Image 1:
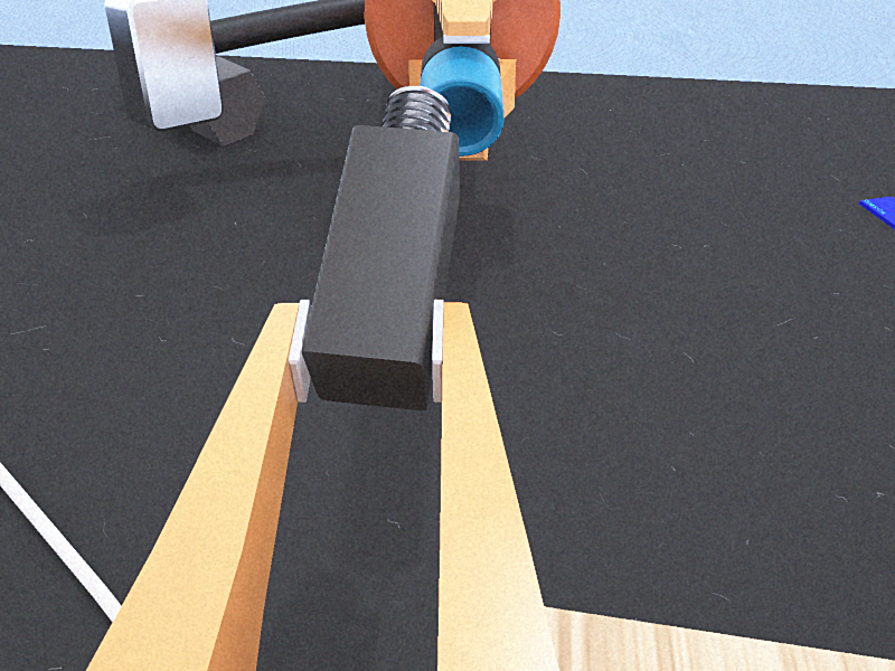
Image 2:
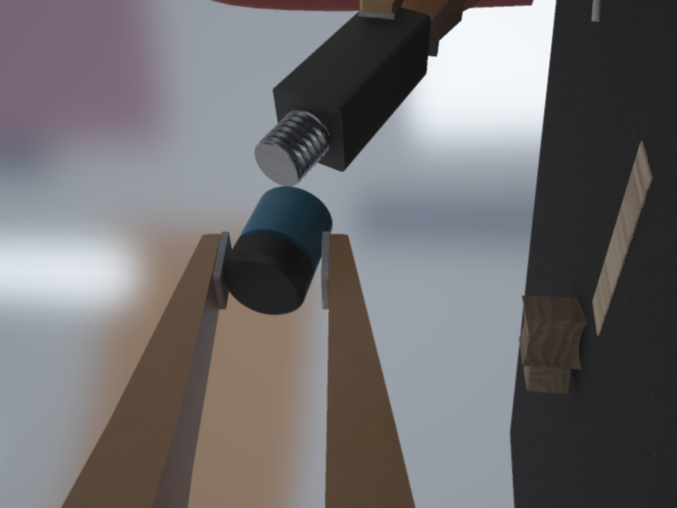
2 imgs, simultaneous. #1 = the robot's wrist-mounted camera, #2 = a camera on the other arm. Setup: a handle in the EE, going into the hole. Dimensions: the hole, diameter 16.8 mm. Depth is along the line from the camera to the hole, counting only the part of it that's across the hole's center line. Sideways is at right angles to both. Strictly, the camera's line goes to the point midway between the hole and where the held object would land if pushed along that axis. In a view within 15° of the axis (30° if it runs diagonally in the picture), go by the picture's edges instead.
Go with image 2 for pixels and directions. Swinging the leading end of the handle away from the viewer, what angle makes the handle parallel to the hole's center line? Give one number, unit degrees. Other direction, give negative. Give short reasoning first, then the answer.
Leading end at (275, 165)
50 mm back along its center line: (365, 72)
If it were straight, that would be at (323, 80)
The difference has a component of 31.8 px toward the viewer
At about 2.71 px/mm, that's 31.8 / 2.71 = 11.7 mm
Its rear end leans asin(11.7 / 50) = 14° that way, so its leading end points away from the viewer
Answer: -14
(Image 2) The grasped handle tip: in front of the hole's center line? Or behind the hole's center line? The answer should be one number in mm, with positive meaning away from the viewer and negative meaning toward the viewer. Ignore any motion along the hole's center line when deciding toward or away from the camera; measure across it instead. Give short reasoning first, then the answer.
Image 2: leading end at (275, 165), hole at (295, 216)
Image 1: leading end at (419, 108), hole at (461, 119)
Let g be the gap along the axis, d the offset away from image 2's camera, and s the offset to the right in image 2
s ≈ -11.2 mm
In image 2 it looks 10.6 mm out along the axis: 0.7 g - 0.72 d - 0.03 s = 10.6
In image 1 it looks -10.0 mm across the axis (right is positive): 0.92 d + 0.4 s = -10.0
Solving: g = 8.5 mm, d = -6.0 mm
Answer: -6.0
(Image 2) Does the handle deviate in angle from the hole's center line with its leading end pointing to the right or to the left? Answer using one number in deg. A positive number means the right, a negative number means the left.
-13
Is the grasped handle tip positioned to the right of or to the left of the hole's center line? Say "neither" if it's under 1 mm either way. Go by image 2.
left
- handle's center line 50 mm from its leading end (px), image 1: (385, 286)
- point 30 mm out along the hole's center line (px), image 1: (462, 187)
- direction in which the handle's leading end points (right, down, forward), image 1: [0.13, -0.88, 0.46]
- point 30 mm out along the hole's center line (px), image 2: (323, 156)
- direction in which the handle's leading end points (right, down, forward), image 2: [-0.52, 0.67, -0.52]
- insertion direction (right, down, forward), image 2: [-0.25, 0.67, -0.70]
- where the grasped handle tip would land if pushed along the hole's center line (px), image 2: (265, 183)
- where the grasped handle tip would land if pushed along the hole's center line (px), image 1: (420, 91)
